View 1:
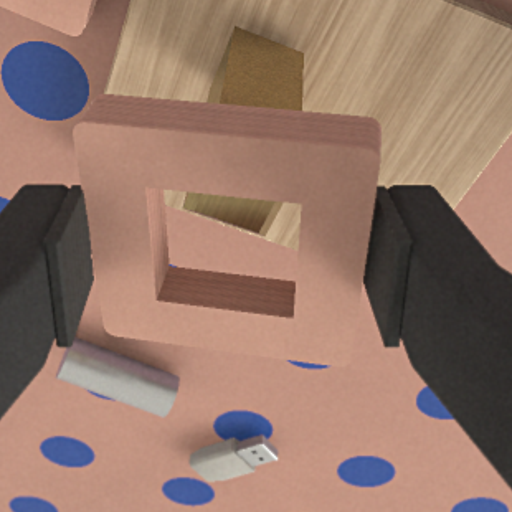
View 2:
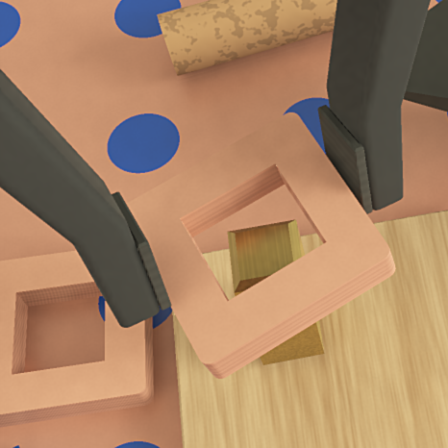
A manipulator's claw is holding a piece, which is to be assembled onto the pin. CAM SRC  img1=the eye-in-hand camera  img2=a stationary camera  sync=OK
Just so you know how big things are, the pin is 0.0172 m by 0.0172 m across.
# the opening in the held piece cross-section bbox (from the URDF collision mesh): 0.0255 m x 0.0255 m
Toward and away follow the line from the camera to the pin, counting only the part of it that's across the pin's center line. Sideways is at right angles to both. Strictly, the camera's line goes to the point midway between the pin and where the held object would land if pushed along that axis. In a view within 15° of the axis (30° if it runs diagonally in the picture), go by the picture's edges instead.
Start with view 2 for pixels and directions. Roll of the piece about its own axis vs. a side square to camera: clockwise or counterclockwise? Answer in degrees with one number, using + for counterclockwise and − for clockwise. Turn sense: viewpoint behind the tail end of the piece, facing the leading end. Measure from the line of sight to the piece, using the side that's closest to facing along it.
2.0

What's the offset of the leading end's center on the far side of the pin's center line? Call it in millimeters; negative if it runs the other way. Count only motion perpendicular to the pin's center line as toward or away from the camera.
-1.9

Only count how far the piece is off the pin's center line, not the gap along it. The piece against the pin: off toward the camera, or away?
toward the camera

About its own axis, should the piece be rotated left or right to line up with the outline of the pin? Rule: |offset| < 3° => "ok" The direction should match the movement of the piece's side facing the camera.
Left

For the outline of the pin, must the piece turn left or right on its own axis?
Left

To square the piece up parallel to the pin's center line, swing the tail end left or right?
Right

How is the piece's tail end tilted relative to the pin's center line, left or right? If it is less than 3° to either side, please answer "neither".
Left
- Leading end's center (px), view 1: [233, 221]
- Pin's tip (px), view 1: [238, 197]
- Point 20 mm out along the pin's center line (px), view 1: [229, 271]
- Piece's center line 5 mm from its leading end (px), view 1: [228, 238]
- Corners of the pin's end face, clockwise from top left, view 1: [217, 158], [285, 182], [258, 233], [194, 210]
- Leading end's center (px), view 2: [262, 249]
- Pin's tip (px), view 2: [264, 251]
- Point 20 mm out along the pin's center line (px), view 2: [251, 211]
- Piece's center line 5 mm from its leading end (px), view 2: [257, 239]
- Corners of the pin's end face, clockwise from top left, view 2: [234, 233], [288, 223], [294, 270], [240, 280]
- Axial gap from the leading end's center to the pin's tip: 5.0 mm
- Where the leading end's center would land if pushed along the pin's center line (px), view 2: [265, 258]
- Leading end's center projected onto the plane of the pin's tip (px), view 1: [235, 204]
